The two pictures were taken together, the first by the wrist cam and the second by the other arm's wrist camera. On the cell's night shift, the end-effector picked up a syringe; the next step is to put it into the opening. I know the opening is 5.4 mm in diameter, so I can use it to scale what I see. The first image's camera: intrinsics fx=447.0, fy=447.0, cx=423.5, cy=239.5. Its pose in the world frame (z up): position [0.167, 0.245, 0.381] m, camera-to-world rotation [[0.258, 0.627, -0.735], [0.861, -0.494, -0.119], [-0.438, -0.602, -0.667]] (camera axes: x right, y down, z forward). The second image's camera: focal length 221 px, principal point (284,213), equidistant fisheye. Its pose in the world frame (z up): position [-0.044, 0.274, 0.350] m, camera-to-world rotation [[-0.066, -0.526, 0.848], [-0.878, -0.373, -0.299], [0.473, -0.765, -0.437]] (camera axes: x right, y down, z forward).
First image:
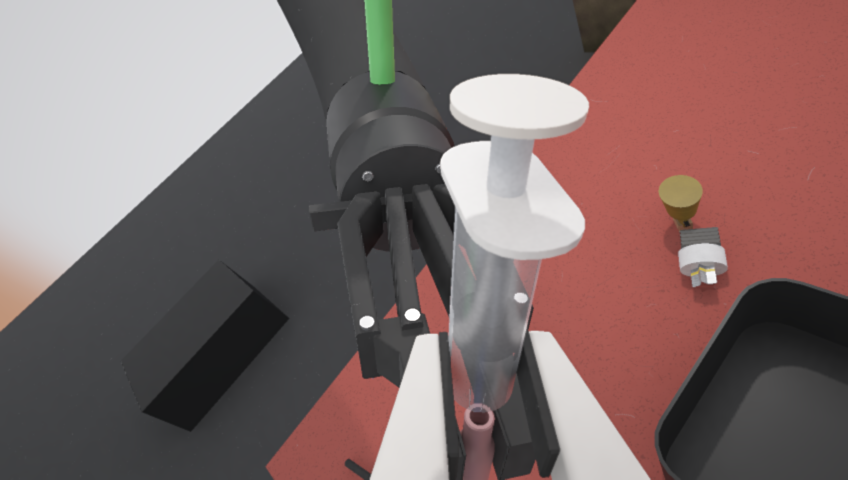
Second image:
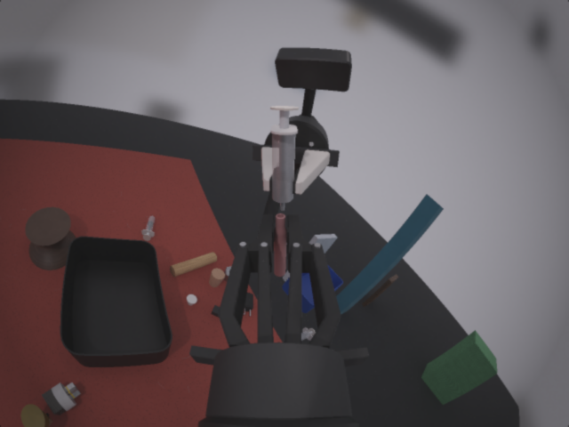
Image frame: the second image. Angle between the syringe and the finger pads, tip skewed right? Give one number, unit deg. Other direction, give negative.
0
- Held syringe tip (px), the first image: (475,405)
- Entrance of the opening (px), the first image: (479,416)
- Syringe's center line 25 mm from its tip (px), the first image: (484,346)
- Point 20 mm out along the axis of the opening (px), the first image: (485,373)
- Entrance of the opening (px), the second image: (280,215)
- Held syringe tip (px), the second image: (282,209)
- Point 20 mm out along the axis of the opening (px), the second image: (280,194)
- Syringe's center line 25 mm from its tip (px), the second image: (283,182)
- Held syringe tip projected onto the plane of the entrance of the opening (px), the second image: (282,215)
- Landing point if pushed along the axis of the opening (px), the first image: (474,417)
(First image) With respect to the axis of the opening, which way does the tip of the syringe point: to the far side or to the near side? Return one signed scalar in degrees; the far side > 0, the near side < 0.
0
